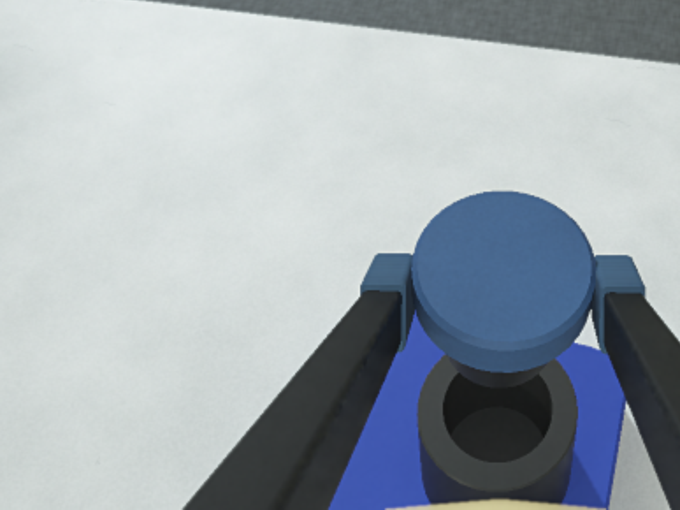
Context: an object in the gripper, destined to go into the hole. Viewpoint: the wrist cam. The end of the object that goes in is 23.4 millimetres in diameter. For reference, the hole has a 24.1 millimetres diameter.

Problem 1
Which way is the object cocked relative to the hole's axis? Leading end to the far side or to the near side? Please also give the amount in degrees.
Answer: far side, 1 degree
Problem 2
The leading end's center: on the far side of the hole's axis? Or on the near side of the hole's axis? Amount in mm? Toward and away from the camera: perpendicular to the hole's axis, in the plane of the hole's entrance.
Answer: near side, 4 mm
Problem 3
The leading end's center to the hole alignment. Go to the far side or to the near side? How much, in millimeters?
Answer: far side, 4 mm
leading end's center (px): (498, 333)
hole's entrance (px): (497, 406)
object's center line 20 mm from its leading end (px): (503, 272)
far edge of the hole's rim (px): (499, 356)
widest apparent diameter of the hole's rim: 110 px
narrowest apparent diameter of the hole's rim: 106 px
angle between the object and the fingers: 52 degrees
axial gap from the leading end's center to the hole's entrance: 35 mm
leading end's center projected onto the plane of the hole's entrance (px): (496, 425)
